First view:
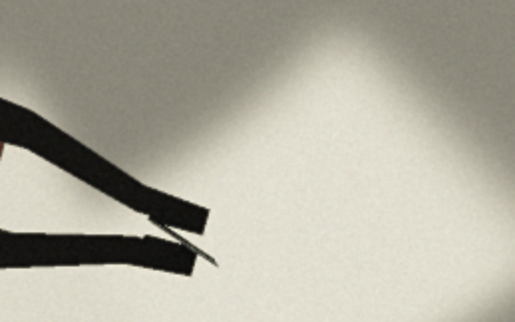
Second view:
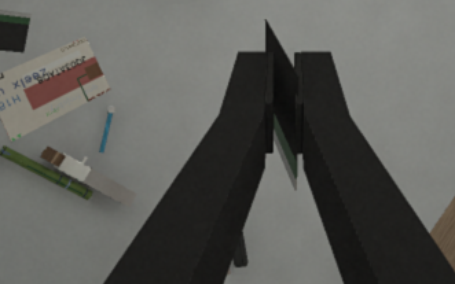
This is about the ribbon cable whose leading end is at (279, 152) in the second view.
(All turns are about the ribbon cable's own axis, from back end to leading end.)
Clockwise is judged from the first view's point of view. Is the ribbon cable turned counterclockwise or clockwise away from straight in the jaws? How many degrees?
Clockwise, 19°
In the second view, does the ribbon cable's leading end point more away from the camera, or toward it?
Away
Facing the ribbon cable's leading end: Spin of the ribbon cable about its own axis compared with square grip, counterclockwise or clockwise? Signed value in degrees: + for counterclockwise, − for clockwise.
-19
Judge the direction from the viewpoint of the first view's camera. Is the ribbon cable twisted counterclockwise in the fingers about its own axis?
No
